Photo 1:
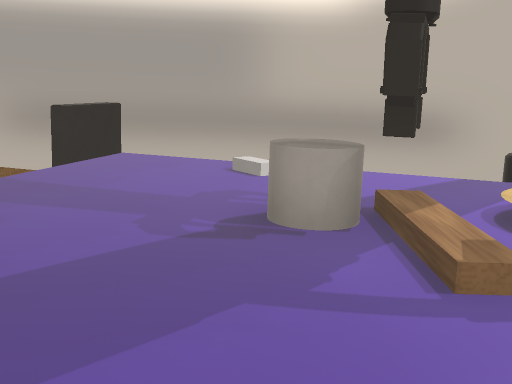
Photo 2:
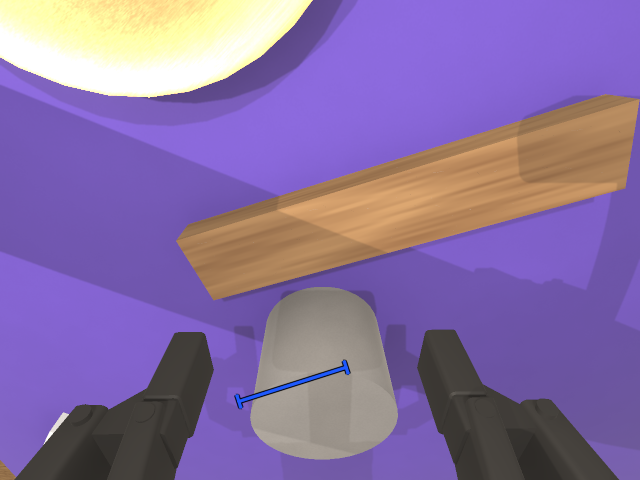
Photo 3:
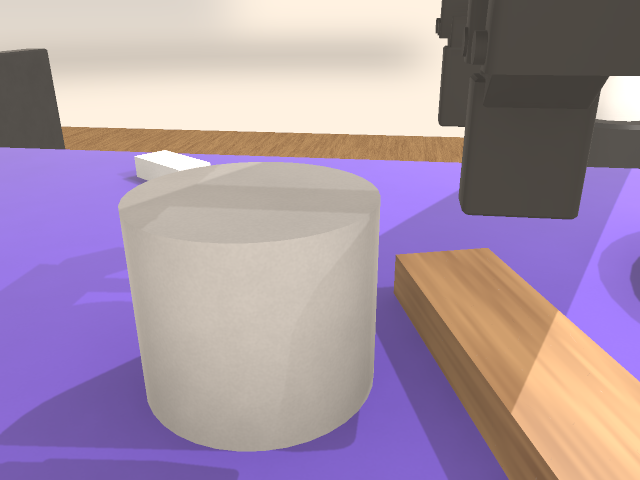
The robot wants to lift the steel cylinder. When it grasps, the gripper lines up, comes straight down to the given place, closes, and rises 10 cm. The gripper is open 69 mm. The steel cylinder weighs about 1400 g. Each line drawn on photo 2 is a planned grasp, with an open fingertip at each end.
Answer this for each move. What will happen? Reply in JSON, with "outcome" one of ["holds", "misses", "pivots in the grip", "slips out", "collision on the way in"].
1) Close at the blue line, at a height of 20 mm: {"outcome": "collision on the way in"}
